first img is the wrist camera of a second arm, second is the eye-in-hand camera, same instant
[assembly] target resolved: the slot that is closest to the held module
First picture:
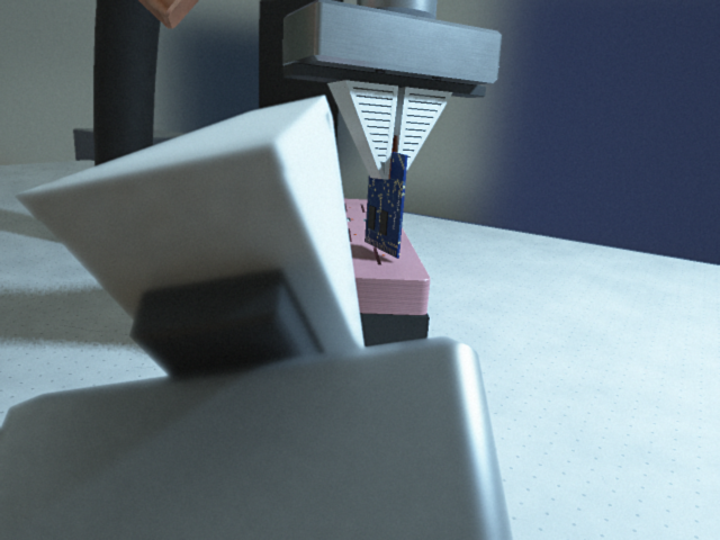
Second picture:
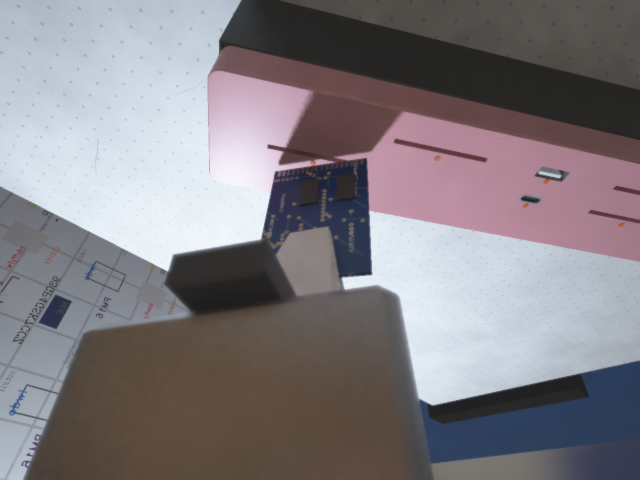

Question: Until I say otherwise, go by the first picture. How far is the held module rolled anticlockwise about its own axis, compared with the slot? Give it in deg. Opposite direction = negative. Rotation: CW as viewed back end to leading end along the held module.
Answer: 24
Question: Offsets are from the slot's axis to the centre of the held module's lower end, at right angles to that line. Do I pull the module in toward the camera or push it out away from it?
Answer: Pull it in toward the camera, 3.1 mm.
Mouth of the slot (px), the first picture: (376,255)
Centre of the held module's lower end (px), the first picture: (381,249)
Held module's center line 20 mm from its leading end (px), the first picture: (383,215)
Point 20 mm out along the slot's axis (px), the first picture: (379,221)
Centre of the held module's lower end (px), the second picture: (320,166)
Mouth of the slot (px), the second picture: (314,155)
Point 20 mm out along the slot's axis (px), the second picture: (311,188)
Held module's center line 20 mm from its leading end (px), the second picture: (317,199)
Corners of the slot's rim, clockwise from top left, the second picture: (267,144), (361,163), (360,167), (267,148)
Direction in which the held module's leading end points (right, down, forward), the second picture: [0.05, -0.75, 0.66]
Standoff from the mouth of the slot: 2.6 mm
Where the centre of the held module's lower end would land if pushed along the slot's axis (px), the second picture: (320,162)
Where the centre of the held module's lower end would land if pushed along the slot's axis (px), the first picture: (380,254)
